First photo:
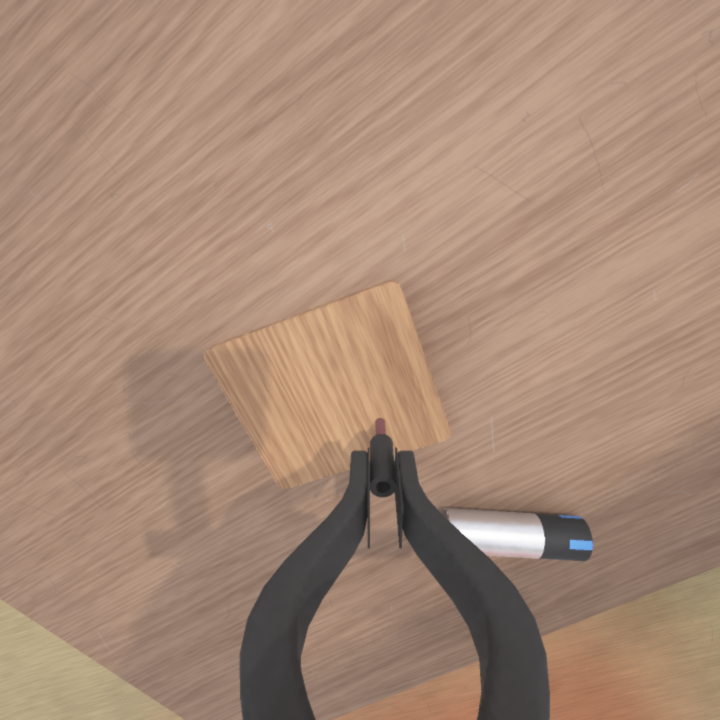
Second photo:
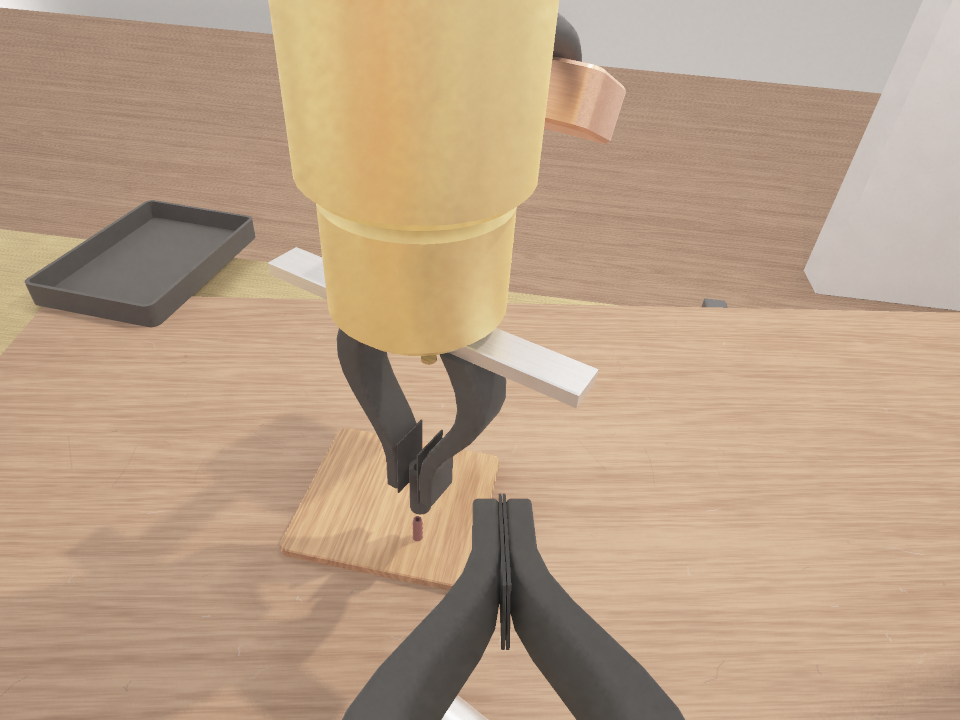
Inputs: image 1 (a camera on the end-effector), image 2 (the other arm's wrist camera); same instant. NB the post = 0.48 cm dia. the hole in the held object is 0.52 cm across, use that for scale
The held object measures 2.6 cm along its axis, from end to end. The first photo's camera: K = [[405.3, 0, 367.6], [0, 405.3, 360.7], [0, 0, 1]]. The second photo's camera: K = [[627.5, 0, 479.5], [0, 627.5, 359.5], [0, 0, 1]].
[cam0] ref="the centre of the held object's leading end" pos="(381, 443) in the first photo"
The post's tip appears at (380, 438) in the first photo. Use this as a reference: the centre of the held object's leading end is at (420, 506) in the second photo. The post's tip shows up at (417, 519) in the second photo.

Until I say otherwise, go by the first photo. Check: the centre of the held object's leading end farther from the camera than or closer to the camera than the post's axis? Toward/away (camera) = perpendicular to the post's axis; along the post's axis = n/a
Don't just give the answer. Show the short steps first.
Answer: The first photo: leading end at (381, 443), post at (380, 438)
The second photo: leading end at (420, 506), post at (417, 519)
Let g be the gap along the axis, d the offset away from the first photo's camera, and s the offset to the right in the first photo
s ≈ 0.1 mm
In the first photo it looks 1.7 mm out along the axis: 0.56 g + 0.83 d = 1.7
In the second photo it looks 5.5 mm out along the axis: 0.6 g - 0.67 d - 0.44 s = 5.5
Solving: g = 6.6 mm, d = -2.4 mm
Answer: Closer
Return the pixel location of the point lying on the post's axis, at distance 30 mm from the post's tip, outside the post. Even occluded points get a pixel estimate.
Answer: (383, 487)
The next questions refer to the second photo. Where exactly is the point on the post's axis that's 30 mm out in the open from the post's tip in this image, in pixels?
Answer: (417, 475)
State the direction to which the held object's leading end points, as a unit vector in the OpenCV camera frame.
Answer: [-0.05, 0.78, 0.63]
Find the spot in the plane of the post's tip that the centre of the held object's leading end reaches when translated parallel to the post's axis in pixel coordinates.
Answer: (420, 515)
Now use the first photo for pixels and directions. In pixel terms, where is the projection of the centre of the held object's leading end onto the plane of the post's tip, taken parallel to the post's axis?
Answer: (380, 434)
